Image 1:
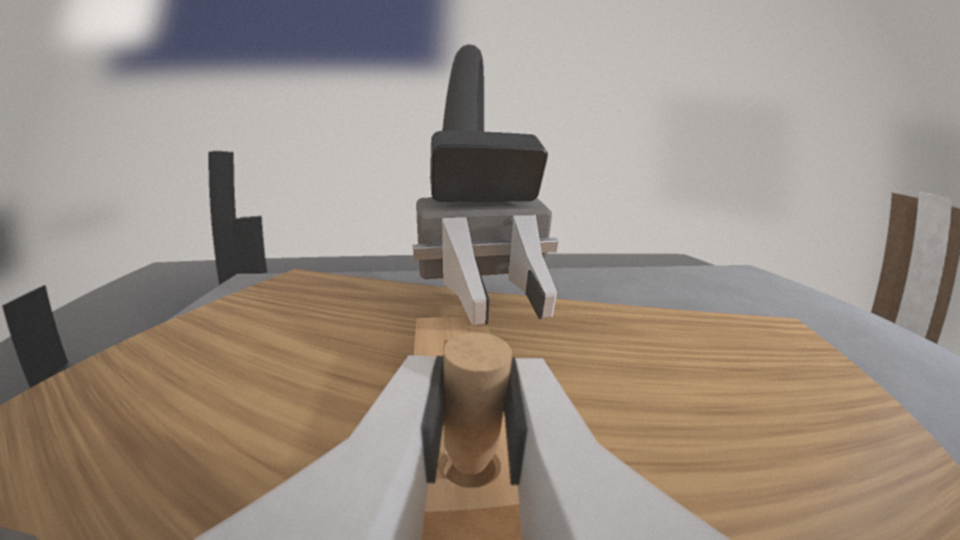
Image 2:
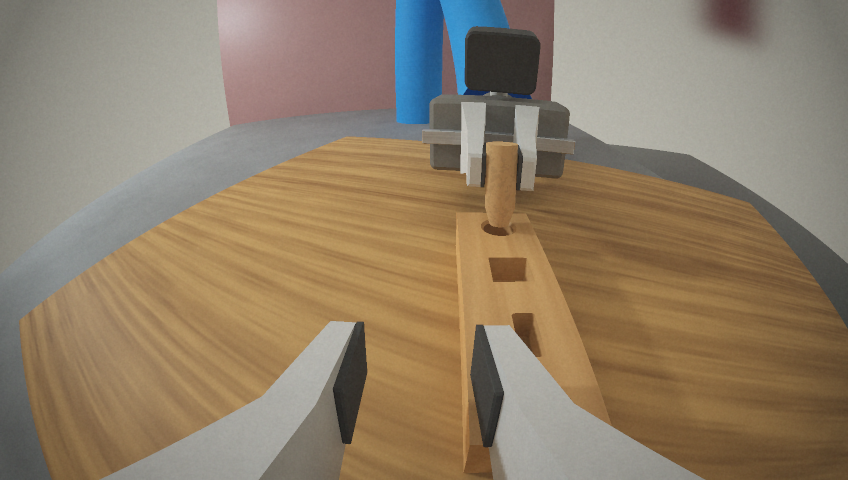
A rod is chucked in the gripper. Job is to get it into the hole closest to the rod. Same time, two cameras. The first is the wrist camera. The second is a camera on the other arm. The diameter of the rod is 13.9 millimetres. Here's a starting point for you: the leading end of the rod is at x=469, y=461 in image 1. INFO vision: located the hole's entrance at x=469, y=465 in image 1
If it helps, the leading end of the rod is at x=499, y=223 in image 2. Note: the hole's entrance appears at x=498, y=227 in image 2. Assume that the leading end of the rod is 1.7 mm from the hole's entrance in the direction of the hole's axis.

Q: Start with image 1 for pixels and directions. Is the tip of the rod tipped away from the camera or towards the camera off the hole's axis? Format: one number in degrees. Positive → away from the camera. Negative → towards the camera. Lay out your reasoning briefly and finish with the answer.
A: If it were straight, the rod would be seen about 43° from end-on
It's seen about 37° from end-on
Its upper end leans 43 - 37 = 6° towards the camera, so its tip points away from the camera
Answer: 6
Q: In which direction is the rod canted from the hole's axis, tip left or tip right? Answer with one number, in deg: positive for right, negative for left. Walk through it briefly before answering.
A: Tip at x=469, y=461
30 mm back along its center line: x=476, y=378
If it were straight, that would be at x=471, y=370
The difference has a component of 4.4 px right
At about 4.54 px/mm, that's 4.4 / 4.54 = 1.0 mm
Its upper end leans asin(1.0 / 30) = 2° that way, so its tip points left
Answer: -2
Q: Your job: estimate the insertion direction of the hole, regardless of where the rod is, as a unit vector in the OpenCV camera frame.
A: [-0.03, 0.96, 0.26]
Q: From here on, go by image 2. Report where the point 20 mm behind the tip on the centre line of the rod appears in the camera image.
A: x=500, y=182
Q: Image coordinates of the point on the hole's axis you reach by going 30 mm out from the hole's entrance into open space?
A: x=503, y=165
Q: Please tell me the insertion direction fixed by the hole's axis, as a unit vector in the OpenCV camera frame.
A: [0.02, 0.86, 0.50]
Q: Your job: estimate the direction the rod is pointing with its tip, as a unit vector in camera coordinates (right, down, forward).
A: [0.03, 0.91, 0.40]
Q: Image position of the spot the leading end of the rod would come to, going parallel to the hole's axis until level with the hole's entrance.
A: x=498, y=226
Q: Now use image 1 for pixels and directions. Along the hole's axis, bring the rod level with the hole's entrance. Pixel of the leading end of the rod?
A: x=469, y=465
